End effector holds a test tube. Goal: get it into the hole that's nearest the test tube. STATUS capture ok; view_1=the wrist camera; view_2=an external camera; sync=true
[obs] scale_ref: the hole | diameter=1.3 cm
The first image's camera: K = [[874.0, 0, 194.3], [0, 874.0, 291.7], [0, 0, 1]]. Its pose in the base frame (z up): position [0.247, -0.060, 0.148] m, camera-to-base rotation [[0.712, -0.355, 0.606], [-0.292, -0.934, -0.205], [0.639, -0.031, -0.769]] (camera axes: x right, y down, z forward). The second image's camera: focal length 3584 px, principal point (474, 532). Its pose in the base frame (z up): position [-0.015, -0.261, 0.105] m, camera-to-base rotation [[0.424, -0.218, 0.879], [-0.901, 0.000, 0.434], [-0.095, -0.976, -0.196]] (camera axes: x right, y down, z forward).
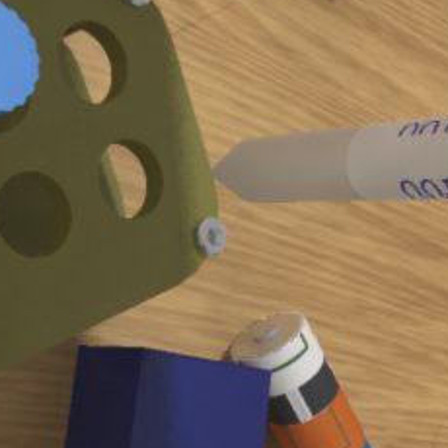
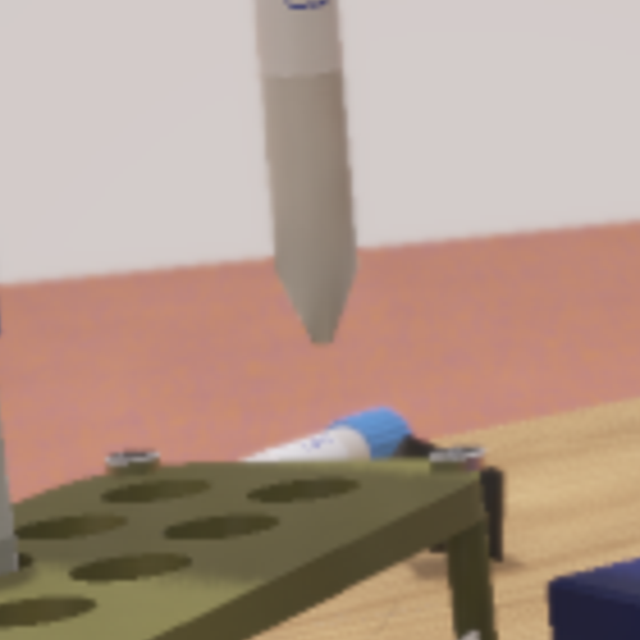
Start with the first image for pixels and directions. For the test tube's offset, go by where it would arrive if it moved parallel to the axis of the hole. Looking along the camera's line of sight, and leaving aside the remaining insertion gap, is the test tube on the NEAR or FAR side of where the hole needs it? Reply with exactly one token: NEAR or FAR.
FAR
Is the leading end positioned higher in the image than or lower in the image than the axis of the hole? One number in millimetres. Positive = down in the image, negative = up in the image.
2
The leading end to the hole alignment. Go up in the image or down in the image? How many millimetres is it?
Up, 2 mm
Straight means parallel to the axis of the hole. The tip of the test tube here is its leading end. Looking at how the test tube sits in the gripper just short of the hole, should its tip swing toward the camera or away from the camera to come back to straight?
Its tip should swing 5° toward the camera.
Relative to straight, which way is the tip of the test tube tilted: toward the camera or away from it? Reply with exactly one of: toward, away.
away
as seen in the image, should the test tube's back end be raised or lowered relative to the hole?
it should be raised.
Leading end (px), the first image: (217, 172)
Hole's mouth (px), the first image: (131, 178)
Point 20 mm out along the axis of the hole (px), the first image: (212, 160)
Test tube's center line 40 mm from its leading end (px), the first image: (432, 158)
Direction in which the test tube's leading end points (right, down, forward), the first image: [-0.59, -0.07, 0.80]
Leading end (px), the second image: (322, 342)
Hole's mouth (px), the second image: (303, 490)
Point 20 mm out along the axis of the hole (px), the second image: (285, 314)
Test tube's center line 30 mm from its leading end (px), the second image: (301, 77)
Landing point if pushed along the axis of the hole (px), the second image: (337, 483)
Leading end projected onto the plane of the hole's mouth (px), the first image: (153, 186)
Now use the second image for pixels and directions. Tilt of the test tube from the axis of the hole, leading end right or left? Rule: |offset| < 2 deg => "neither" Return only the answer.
neither
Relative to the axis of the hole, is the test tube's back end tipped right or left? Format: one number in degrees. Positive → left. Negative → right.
-1
